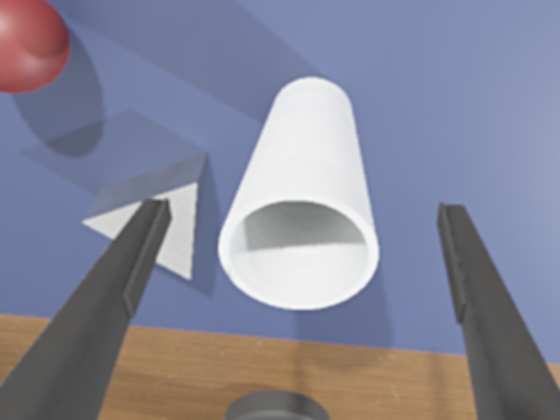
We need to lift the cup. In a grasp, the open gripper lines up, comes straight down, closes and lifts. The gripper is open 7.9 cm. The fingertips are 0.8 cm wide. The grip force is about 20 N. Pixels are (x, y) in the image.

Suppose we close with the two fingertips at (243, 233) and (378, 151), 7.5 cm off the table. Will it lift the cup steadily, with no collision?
Yes
